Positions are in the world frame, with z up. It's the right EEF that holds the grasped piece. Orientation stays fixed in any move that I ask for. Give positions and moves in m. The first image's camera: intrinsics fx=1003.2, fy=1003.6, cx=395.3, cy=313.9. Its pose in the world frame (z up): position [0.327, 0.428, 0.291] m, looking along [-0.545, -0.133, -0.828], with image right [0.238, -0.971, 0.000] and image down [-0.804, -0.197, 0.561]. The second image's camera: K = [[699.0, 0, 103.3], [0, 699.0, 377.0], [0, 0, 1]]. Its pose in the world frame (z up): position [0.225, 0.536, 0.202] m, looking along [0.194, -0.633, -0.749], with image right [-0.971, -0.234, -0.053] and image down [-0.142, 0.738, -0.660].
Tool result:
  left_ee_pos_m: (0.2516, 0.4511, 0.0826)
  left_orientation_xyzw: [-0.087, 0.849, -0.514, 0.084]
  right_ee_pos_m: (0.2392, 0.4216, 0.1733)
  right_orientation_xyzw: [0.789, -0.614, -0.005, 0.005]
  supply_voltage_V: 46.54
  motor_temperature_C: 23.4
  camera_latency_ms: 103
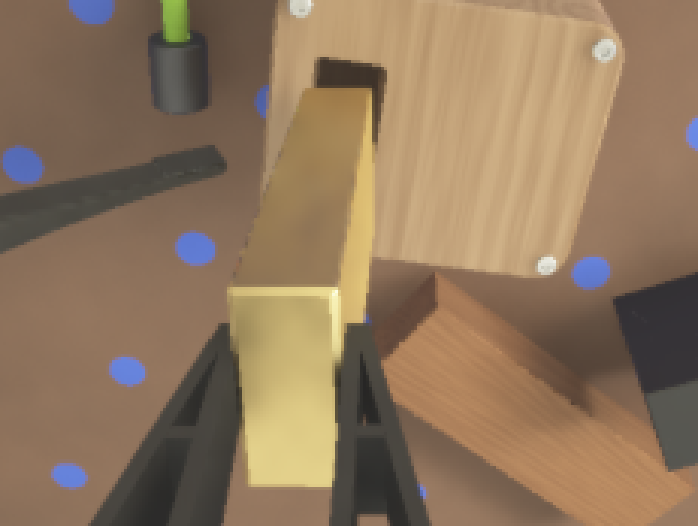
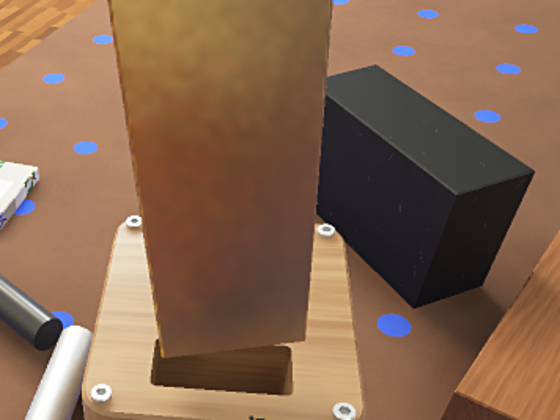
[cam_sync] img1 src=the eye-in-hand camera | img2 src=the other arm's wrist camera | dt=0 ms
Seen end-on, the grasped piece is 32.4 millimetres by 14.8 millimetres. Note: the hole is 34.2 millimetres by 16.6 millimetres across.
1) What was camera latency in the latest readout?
103 ms
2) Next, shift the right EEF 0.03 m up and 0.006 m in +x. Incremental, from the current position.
(0.0060, 0.0000, 0.0300)
